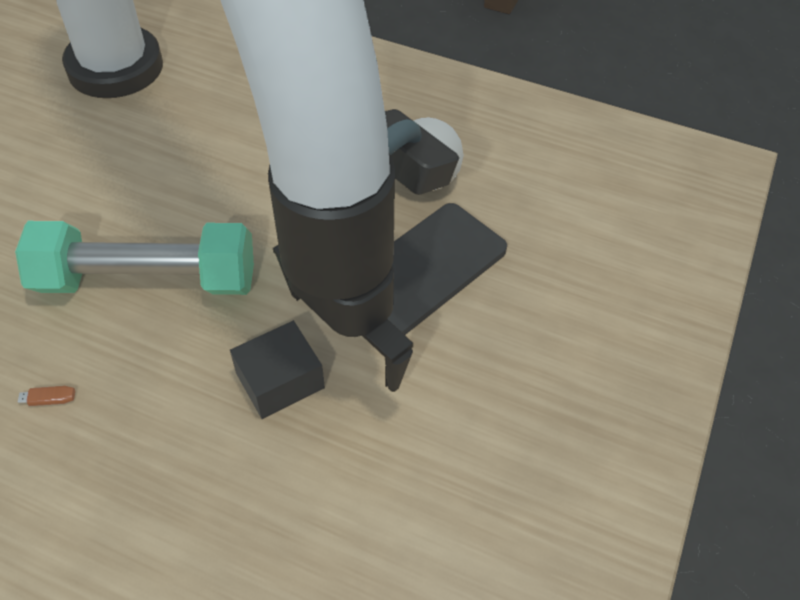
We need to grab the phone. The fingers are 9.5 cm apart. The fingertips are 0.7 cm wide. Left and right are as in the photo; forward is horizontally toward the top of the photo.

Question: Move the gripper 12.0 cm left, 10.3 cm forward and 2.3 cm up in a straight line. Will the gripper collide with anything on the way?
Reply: Yes
